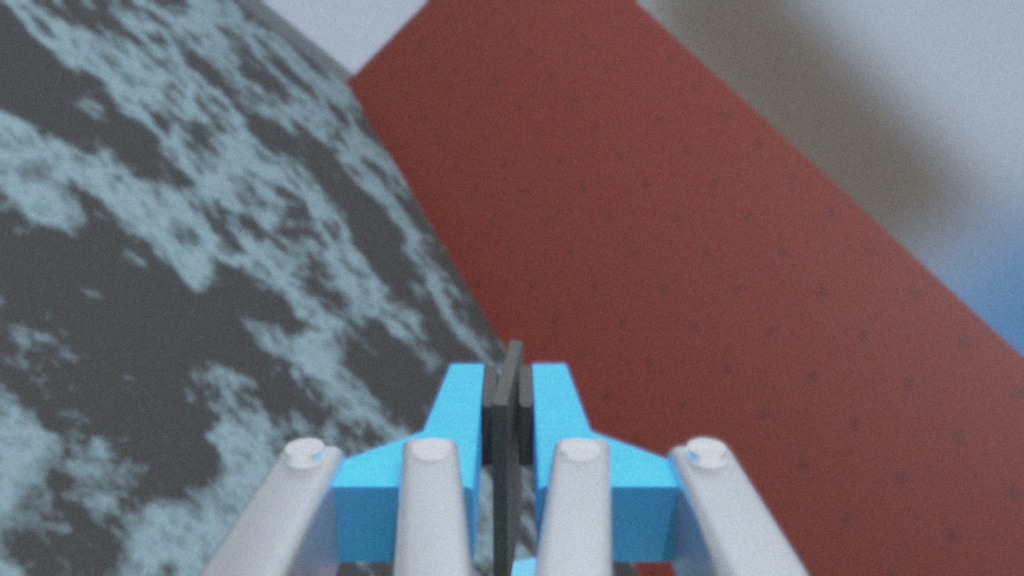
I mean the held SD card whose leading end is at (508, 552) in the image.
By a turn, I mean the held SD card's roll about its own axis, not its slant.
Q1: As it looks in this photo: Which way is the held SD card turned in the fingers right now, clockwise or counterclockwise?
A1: clockwise
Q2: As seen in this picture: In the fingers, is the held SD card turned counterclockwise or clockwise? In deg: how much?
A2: clockwise, 5°
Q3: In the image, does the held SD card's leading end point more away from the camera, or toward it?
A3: away
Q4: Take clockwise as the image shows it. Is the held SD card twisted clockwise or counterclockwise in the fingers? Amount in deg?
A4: clockwise, 5°
